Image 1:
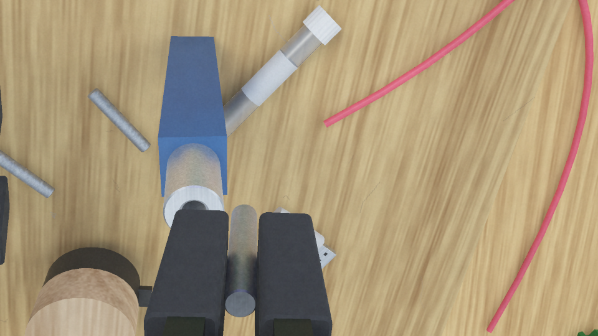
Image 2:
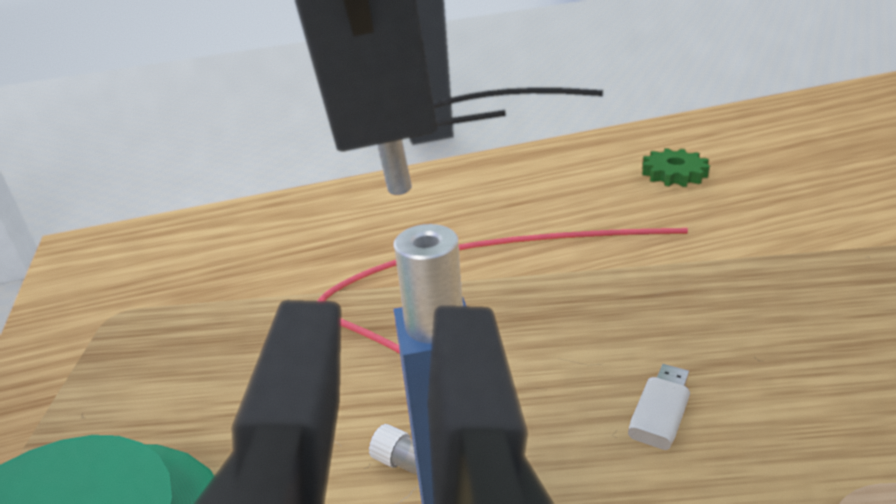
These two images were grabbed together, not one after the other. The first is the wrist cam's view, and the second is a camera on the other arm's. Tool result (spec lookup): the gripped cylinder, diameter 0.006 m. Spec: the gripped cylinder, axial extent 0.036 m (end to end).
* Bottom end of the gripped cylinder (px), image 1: (244, 215)
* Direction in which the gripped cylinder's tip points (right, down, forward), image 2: [0.14, 0.76, 0.63]
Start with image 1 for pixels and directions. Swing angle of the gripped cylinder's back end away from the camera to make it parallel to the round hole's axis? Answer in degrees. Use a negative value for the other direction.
5
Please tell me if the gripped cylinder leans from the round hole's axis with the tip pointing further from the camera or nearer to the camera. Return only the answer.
Further
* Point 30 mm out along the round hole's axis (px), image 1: (194, 289)
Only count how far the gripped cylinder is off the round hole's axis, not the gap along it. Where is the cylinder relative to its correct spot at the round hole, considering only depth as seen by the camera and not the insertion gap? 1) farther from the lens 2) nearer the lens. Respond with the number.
2
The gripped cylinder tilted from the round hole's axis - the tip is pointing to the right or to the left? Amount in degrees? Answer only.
5° right
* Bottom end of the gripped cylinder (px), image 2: (400, 189)
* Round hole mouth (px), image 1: (194, 212)
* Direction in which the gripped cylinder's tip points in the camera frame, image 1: [-0.07, -0.37, 0.93]
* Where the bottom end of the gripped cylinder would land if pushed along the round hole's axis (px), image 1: (241, 198)
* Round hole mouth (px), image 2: (425, 239)
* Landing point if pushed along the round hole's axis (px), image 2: (403, 218)
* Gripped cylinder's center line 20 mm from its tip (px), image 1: (242, 258)
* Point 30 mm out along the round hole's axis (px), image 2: (413, 118)
